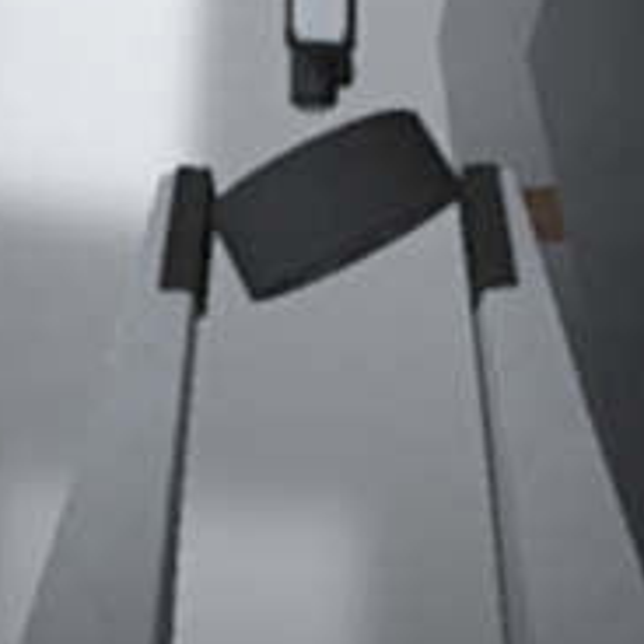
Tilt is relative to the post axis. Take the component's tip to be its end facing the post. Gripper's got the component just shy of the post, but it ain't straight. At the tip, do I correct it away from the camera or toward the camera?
Toward

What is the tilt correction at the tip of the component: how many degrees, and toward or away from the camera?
3° toward the camera

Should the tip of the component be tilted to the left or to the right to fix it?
The tip should be tilted to the right.

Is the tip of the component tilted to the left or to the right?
The tip is tilted to the left.

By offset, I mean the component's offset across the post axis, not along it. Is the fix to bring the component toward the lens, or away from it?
Toward the lens, 3.8 mm.

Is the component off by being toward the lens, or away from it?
Away from the lens, 3.8 mm.
